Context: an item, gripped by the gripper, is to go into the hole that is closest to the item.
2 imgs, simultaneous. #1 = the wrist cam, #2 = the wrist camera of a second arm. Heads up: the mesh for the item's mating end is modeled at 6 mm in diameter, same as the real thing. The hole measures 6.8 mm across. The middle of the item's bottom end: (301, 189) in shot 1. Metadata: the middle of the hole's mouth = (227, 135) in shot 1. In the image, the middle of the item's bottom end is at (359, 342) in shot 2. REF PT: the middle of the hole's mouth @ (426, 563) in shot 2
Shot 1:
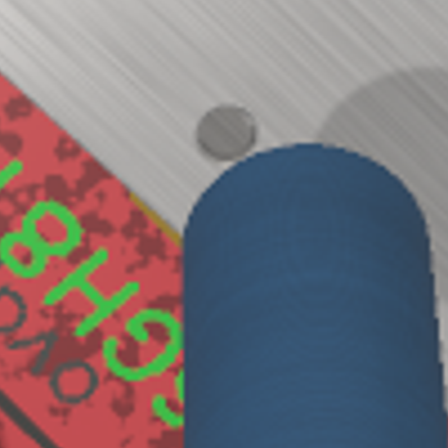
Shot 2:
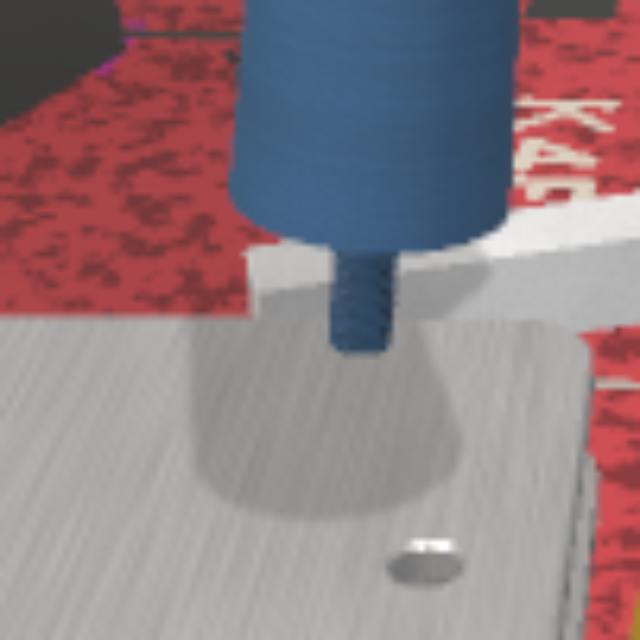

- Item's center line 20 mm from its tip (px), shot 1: (307, 281)
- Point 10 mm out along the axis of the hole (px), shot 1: (230, 162)
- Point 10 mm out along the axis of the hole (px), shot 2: (419, 473)
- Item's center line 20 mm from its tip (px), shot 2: (373, 142)
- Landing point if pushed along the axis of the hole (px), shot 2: (376, 532)
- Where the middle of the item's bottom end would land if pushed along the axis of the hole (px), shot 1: (288, 132)
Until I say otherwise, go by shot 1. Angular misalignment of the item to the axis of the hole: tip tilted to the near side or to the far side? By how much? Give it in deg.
7° to the near side
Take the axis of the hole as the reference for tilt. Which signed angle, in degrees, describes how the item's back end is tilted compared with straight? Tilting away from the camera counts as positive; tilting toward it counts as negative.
+7°
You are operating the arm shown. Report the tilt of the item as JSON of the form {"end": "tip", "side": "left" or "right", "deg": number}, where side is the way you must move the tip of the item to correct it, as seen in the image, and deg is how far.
{"end": "tip", "side": "left", "deg": 4}
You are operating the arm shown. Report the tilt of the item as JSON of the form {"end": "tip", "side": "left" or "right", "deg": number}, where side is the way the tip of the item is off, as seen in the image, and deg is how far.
{"end": "tip", "side": "right", "deg": 4}
